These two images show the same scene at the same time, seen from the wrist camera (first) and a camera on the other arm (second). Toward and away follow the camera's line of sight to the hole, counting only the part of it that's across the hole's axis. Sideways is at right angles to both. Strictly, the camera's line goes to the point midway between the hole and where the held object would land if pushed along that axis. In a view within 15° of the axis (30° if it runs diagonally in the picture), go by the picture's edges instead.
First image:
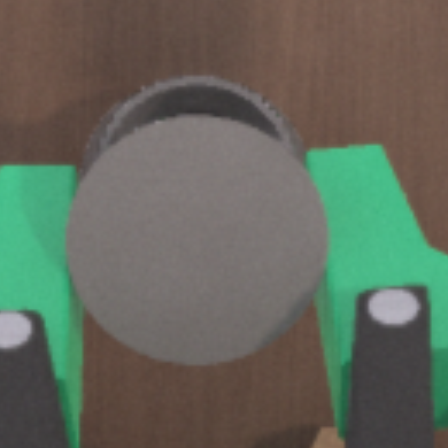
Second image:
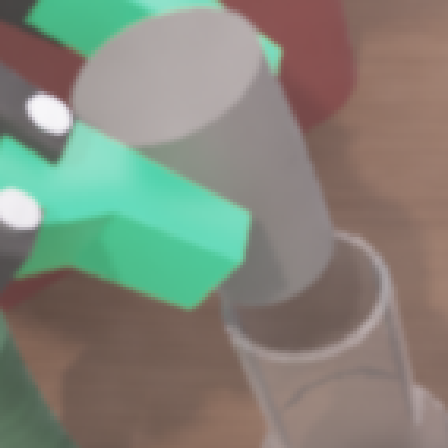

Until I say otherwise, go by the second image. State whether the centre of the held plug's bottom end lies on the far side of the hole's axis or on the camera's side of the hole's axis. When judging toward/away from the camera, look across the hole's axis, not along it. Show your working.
Bottom at (270, 252), hole at (305, 291)
Gap along the axis ≈ 7.6 mm
Pushed straight in, it lands at (281, 284)
Its miss has a component of 13.3 px away from the camera
Scale that way ≈ 4.68 px/mm
Offset = 13.3 / 4.68 = 2.8 mm
Answer: Far side
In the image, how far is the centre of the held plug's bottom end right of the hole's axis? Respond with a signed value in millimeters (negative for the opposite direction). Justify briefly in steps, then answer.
Bottom at (270, 252), hole at (305, 291)
Gap along the axis ≈ 7.6 mm
Pushed straight in, it lands at (281, 284)
Its miss has a component of 20.3 px left
Scale that way ≈ 6.37 px/mm
Offset = 20.3 / 6.37 = 3.2 mm
Answer: -3.2
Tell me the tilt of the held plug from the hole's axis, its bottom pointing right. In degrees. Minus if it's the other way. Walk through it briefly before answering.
Bottom at (270, 252)
30 mm back along its center line: (186, 107)
If it were straight, that would be at (217, 99)
The difference has a component of 32.9 px left
At about 7.69 px/mm, that's 32.9 / 7.69 = 4.3 mm
Its upper end leans asin(4.3 / 30) = 8° that way, so its bottom points right
Answer: 8
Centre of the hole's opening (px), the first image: (196, 173)
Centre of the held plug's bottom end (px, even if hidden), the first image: (185, 202)
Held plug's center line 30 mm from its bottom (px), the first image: (195, 234)
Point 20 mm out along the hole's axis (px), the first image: (196, 165)
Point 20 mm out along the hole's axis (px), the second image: (276, 201)
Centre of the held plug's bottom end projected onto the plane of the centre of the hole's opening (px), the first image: (185, 203)
